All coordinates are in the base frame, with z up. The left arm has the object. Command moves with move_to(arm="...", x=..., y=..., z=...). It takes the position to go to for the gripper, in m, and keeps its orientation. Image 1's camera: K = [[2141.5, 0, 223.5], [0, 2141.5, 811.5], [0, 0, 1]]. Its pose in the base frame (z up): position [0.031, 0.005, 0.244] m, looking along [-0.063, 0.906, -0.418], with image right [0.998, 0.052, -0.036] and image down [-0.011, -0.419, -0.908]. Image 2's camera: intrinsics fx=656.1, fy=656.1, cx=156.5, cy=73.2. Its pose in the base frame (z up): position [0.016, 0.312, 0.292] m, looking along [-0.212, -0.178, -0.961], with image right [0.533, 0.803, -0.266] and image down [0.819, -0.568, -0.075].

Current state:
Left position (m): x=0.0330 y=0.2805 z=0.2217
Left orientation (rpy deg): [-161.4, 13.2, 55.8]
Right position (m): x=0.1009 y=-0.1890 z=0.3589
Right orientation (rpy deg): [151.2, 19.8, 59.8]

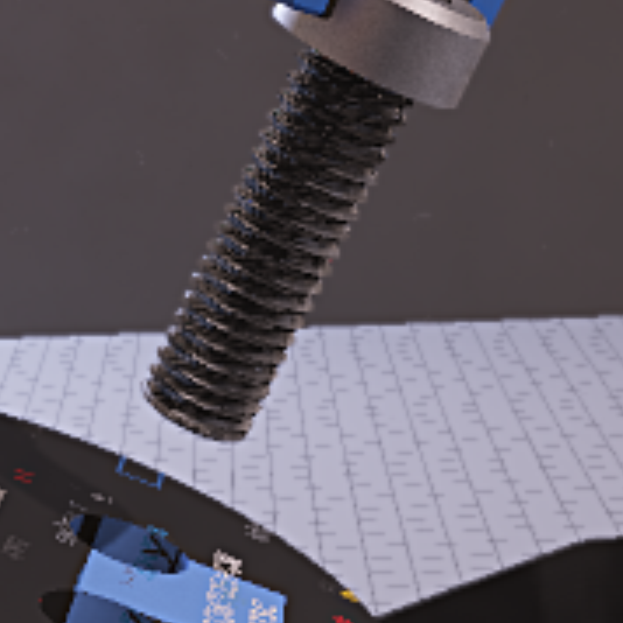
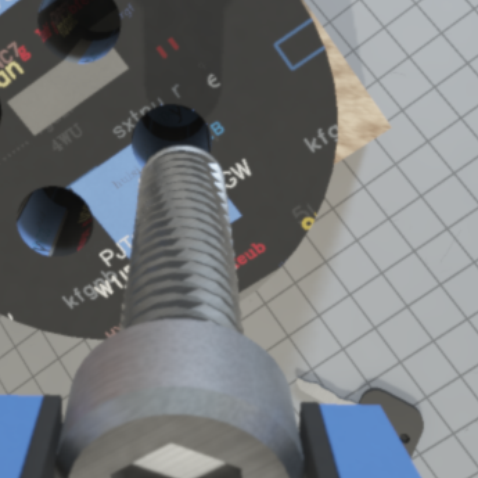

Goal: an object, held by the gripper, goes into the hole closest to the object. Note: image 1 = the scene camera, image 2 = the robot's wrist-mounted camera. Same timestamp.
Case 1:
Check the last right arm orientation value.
[151.2, 19.8, 59.8]

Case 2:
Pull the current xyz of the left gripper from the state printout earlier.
x=0.0330 y=0.2805 z=0.2217
